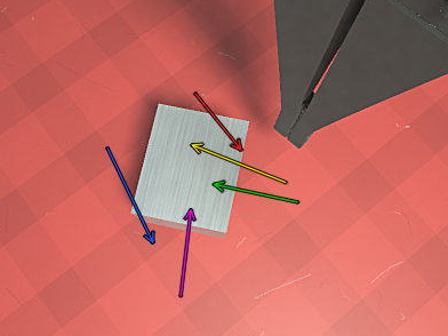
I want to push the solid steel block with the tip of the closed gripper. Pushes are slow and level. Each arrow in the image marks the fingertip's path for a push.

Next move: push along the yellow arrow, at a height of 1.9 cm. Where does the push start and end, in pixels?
From [285, 182] to [192, 145]

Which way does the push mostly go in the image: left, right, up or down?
left

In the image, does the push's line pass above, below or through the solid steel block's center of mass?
Above it

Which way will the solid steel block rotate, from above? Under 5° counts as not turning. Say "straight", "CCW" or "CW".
CCW
